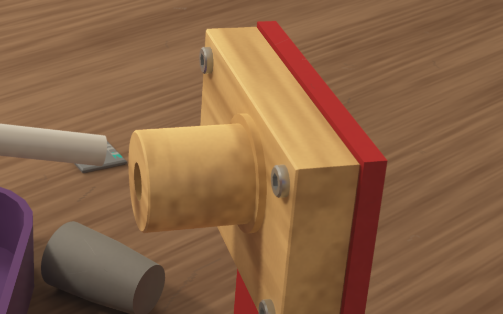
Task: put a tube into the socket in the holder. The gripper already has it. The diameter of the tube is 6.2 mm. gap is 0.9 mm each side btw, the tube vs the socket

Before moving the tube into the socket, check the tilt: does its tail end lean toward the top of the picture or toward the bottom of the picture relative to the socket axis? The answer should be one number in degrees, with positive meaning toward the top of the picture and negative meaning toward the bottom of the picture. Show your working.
Tip at (102, 150)
10 mm back along its center line: (53, 145)
If it were straight, that would be at (52, 154)
The difference has a component of 8.7 px toward the top of the picture
At about 5.08 px/mm, that's 8.7 / 5.08 = 1.7 mm
Its tail end leans asin(1.7 / 10) = 10° that way, so its tip points toward the bottom of the picture
=> 10
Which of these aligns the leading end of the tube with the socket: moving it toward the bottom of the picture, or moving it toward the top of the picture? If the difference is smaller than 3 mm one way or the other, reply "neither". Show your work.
Tip at (102, 150), socket at (137, 181)
Gap along the axis ≈ 6.8 mm
Pushed straight in, it lands at (136, 148)
Its miss has a component of 33.2 px toward the top of the picture
Scale that way ≈ 4.95 px/mm
Offset = 33.2 / 4.95 = 6.7 mm
=> down
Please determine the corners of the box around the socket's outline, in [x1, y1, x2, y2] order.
[134, 162, 141, 200]
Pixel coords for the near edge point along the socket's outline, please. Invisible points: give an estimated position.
(141, 181)
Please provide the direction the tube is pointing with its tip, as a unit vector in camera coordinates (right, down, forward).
[0.92, 0.10, 0.37]
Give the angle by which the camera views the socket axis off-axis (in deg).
80
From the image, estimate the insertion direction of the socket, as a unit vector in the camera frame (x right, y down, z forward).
[0.96, -0.07, 0.28]
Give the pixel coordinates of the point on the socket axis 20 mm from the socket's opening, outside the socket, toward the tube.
(37, 189)
